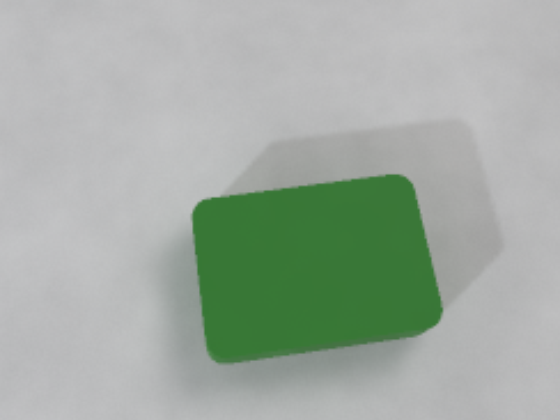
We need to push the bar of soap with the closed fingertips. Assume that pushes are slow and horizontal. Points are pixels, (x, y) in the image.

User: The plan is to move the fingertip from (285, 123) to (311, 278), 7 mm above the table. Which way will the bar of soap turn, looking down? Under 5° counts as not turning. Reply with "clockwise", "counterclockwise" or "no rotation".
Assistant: no rotation
